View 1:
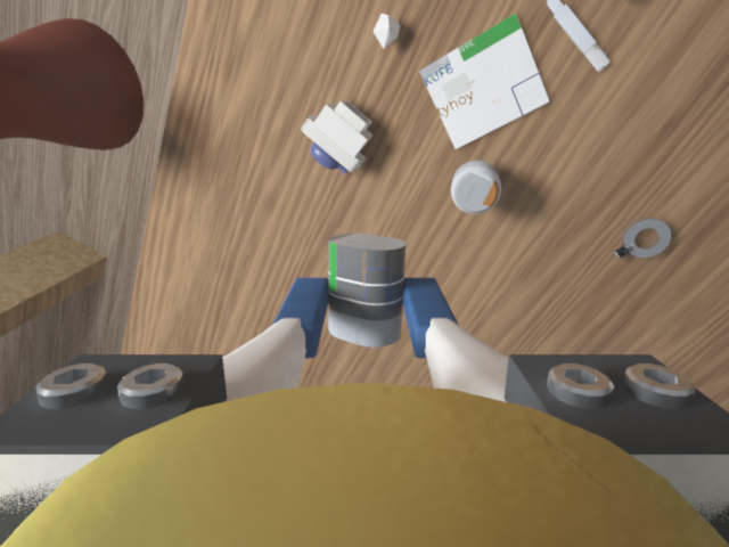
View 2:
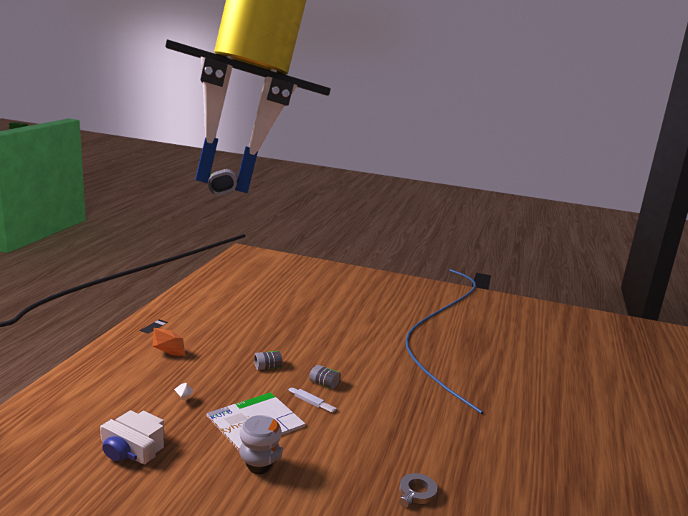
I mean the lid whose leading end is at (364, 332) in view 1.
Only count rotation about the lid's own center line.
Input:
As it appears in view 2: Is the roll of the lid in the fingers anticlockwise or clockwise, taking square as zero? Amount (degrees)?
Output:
Anticlockwise, 31 deg
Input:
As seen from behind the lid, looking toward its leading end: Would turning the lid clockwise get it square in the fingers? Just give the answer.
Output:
No
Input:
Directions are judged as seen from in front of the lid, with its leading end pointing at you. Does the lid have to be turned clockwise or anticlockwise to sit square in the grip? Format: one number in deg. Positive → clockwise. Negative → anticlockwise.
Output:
31
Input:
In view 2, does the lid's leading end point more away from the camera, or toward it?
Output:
Toward
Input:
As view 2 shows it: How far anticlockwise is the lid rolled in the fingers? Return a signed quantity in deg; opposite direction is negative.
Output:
31
